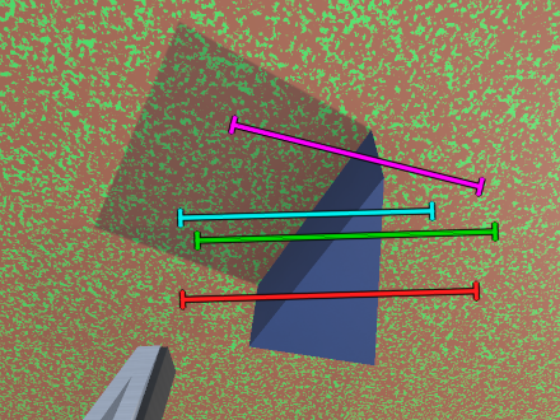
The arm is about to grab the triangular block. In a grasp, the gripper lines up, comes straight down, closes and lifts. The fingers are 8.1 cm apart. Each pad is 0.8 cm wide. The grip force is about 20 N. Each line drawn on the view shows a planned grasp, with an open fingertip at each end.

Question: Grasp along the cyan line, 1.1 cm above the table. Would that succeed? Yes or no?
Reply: Yes
